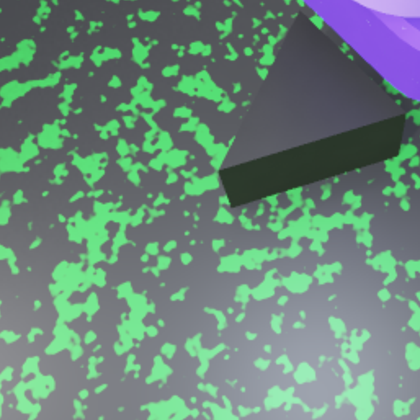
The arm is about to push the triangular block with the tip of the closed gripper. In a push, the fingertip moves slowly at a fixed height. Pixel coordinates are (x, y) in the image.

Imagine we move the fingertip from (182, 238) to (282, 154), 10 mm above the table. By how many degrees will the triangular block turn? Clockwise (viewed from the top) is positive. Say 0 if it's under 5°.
0
